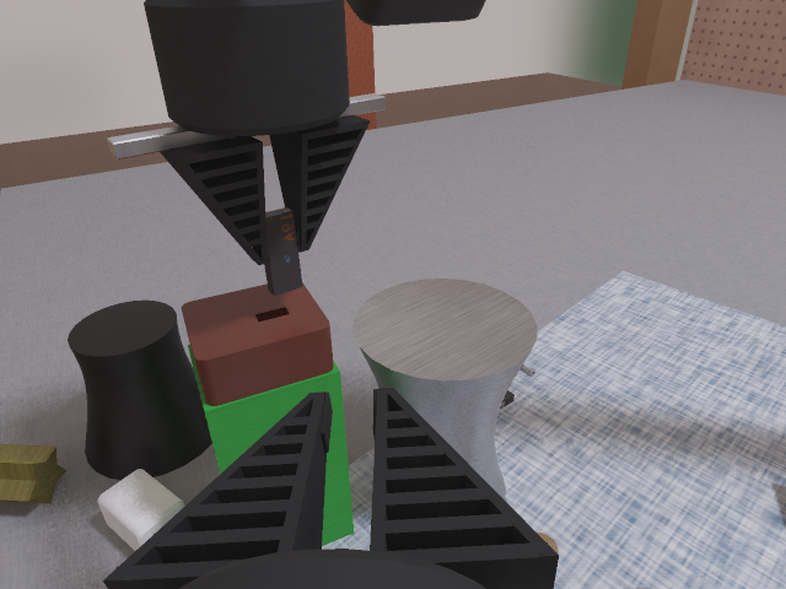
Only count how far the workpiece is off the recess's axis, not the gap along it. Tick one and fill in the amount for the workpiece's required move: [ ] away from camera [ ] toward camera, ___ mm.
Away from camera, 3 mm
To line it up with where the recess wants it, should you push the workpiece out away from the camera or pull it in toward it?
Push out
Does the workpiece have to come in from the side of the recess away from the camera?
No
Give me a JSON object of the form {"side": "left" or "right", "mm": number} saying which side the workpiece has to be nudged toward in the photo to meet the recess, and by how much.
{"side": "left", "mm": 8}
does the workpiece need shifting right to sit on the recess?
no
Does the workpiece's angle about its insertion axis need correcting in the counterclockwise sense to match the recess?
No.
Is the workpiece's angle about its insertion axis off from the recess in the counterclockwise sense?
Yes.
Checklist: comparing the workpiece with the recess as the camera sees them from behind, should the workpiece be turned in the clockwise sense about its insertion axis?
Yes
